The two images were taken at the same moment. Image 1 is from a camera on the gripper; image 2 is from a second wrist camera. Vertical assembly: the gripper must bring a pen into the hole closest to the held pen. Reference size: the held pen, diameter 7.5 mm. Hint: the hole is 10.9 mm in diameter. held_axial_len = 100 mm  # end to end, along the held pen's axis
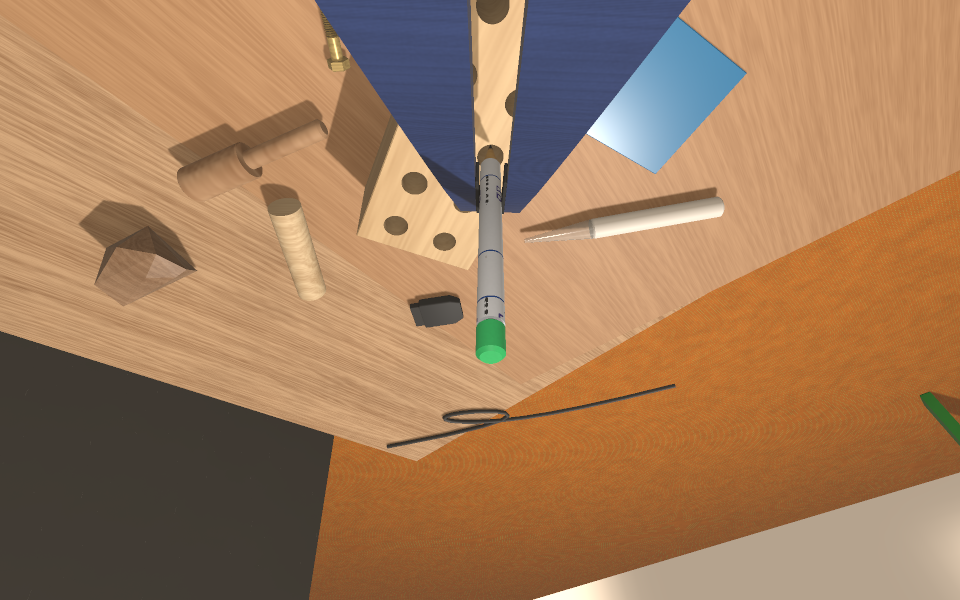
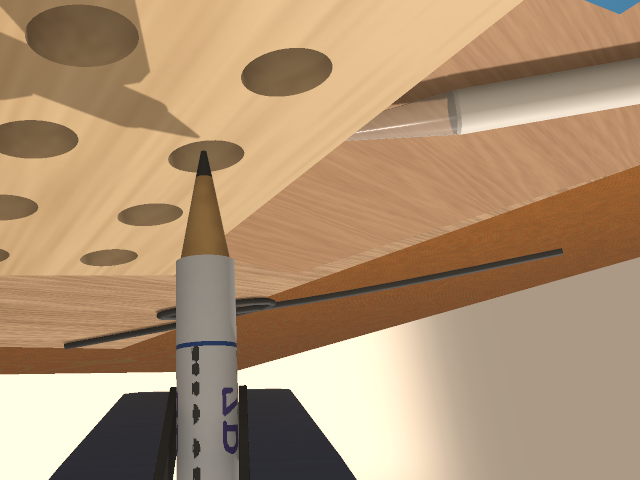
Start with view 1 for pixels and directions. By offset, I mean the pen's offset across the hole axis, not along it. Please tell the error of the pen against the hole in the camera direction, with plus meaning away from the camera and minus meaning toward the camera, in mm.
-5.7 mm
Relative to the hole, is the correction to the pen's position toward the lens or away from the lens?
Away from the lens
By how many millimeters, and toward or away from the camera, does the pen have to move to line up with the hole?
5.7 mm away from the camera.
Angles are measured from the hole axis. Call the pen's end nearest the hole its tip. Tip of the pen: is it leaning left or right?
Right.
